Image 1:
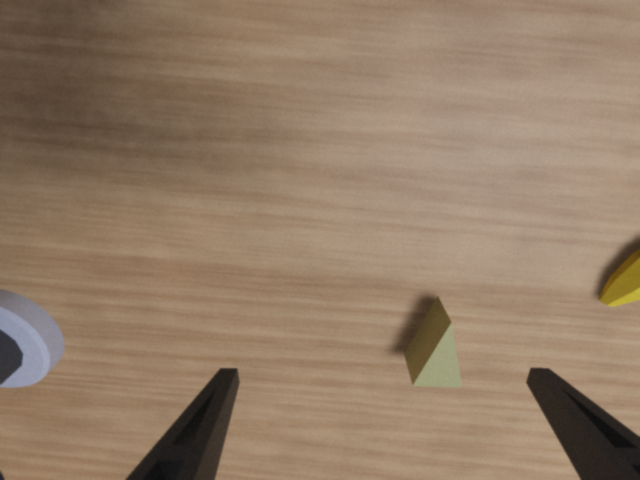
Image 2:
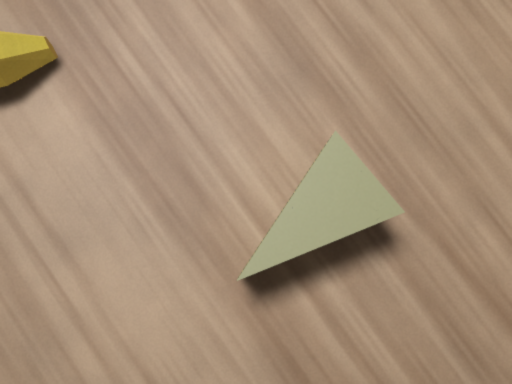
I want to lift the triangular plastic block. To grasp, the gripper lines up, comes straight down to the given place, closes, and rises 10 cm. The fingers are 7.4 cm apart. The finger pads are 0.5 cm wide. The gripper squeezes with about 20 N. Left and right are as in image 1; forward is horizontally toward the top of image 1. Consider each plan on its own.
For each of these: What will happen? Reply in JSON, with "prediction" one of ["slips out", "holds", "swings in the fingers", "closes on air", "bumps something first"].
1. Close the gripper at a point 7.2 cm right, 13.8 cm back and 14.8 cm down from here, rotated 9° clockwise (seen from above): {"prediction": "holds"}
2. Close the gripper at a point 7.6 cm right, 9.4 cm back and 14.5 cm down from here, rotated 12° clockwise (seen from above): {"prediction": "holds"}
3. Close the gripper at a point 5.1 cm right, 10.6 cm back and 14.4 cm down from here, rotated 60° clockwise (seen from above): {"prediction": "bumps something first"}
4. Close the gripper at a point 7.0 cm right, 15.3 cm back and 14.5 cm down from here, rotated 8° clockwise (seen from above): {"prediction": "closes on air"}
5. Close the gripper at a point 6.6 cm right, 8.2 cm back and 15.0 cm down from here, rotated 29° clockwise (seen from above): {"prediction": "holds"}
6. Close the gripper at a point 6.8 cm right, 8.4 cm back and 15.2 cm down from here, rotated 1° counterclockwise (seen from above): {"prediction": "holds"}
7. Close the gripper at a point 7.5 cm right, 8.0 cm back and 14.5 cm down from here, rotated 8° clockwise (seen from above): {"prediction": "holds"}
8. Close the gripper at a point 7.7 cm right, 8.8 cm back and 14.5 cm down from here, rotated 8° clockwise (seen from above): {"prediction": "holds"}
